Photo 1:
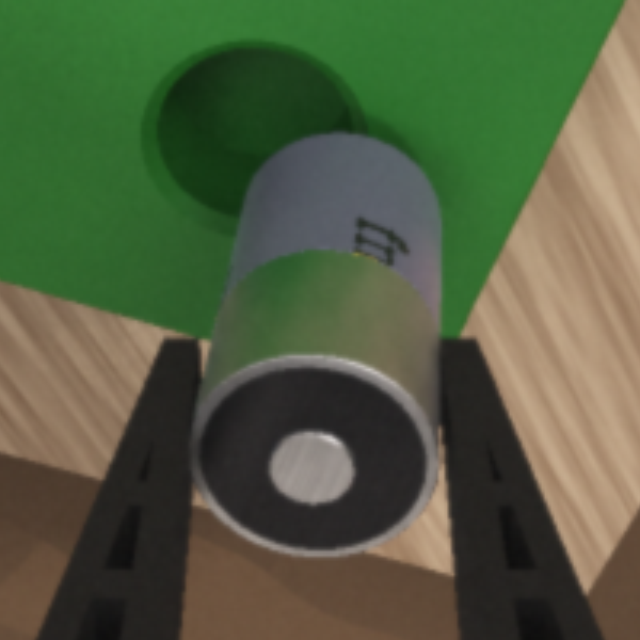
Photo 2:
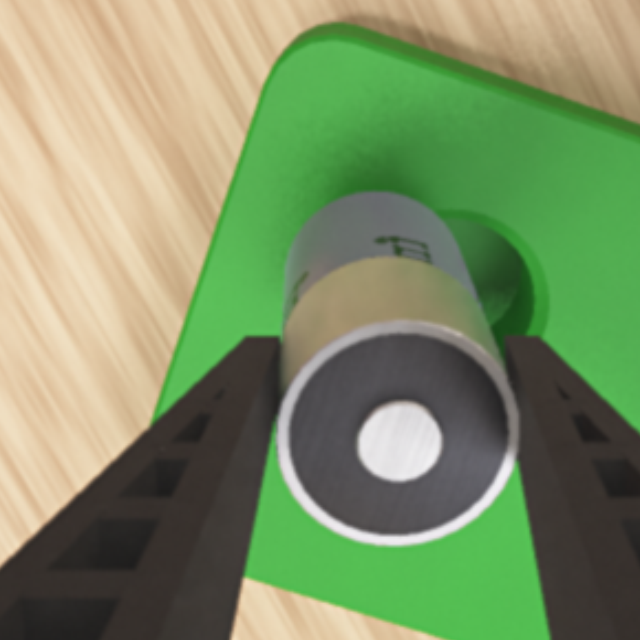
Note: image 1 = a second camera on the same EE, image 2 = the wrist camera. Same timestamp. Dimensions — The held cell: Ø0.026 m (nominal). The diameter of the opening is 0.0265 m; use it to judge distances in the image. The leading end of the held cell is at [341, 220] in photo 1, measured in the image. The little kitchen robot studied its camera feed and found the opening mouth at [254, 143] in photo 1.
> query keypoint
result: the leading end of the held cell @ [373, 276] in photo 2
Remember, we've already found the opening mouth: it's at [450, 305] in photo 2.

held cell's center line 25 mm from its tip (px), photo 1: [328, 326]
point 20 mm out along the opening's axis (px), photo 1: [246, 223]
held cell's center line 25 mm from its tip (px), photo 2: [384, 343]
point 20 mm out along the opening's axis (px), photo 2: [459, 352]
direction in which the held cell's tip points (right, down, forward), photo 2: [-0.07, -0.24, 0.97]
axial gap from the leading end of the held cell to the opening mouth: 8 mm
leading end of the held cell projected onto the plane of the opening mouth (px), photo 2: [374, 261]
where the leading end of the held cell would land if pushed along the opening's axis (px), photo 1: [341, 189]

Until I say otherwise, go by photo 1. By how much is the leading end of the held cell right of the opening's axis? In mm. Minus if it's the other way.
12

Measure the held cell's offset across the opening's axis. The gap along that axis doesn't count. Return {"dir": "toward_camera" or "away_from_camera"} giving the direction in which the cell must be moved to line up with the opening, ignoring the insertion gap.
{"dir": "toward_camera"}

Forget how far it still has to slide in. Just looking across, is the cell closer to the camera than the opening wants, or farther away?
farther away

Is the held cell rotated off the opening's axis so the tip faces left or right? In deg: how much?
3 deg right

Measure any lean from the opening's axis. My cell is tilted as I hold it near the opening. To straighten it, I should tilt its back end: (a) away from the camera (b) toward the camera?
a

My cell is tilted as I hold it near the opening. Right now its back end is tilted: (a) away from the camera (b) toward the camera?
b

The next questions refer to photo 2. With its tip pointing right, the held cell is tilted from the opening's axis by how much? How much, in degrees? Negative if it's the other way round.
-3

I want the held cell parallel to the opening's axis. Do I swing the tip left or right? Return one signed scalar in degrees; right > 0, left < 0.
3

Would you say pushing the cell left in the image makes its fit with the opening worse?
Yes

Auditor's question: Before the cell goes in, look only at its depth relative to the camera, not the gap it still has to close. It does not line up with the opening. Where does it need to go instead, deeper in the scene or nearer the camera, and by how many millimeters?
Deeper in the scene, 8 mm
